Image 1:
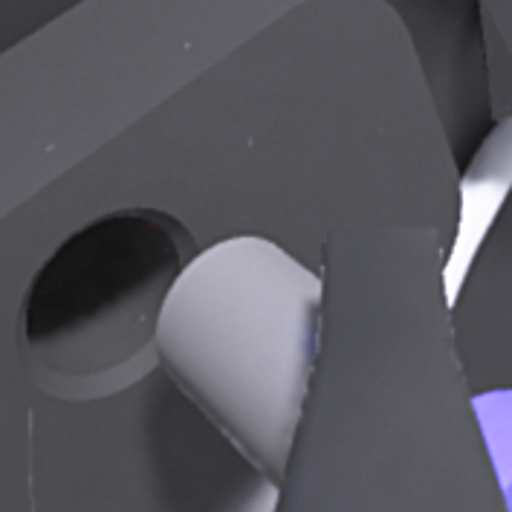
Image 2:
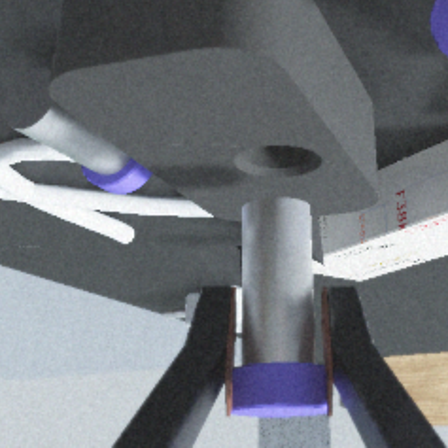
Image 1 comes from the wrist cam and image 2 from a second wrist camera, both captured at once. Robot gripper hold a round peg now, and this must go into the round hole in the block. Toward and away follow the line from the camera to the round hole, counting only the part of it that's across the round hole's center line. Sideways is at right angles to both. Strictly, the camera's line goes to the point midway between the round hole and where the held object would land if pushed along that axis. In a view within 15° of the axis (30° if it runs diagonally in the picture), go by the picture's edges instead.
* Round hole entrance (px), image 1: (113, 304)
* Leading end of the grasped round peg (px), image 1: (227, 313)
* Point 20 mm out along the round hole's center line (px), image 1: (222, 420)
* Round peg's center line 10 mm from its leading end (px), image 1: (286, 366)
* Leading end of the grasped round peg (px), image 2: (276, 208)
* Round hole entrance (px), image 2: (278, 162)
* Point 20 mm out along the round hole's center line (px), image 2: (278, 255)
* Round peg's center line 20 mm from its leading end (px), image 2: (277, 303)
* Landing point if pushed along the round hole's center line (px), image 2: (276, 174)
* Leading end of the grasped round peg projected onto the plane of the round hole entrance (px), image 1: (186, 275)
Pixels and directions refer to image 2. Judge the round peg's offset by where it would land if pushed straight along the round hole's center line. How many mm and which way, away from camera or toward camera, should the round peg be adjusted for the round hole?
7.9 mm toward the camera.
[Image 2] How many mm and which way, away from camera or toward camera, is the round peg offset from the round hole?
7.9 mm away from the camera.
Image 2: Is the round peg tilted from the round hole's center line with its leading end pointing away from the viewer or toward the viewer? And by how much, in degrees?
0°
